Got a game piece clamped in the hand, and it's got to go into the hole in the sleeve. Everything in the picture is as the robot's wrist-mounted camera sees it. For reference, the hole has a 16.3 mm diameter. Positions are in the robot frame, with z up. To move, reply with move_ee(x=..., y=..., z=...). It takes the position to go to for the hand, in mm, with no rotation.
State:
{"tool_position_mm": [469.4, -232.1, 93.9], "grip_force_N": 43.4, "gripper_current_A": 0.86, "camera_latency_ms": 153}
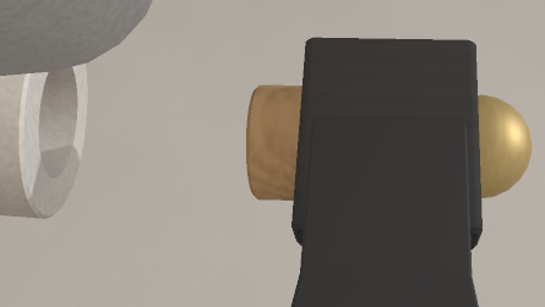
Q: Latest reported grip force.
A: 43.4 N

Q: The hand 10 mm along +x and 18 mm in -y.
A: move_ee(x=479.4, y=-250.1, z=93.9)
